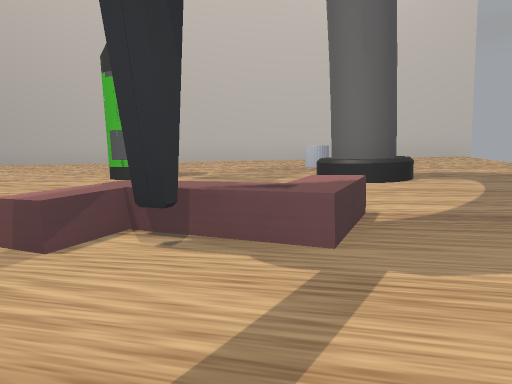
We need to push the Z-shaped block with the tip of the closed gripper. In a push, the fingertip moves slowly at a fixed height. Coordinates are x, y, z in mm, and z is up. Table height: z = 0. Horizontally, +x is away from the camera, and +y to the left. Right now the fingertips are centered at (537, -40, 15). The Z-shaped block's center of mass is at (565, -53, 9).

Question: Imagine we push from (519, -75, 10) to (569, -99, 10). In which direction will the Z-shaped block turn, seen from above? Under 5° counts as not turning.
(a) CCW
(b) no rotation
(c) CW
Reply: a
